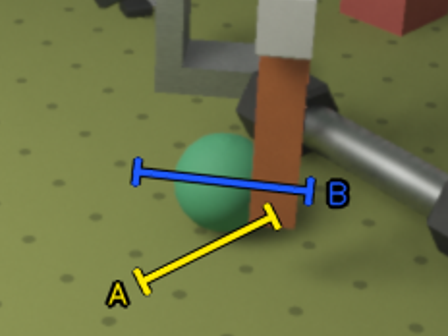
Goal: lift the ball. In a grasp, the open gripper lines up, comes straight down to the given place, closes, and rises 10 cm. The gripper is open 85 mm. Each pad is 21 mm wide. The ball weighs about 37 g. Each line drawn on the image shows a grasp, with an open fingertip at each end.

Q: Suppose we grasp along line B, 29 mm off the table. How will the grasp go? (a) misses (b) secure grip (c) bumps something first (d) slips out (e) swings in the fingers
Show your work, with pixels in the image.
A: Open fingertips: [136, 171] and [309, 191]
Way in: clear.
The fingers overlap it by 20 mm from their tips.
Width at the pads: 47 mm
Once gripped, the pads press on it about 10° from head-on.
Weight: about 37 g
Center of mass: [223, 182], 7 mm horizontally from the middle of where it's gripped
The pads can hold that.
Answer: b
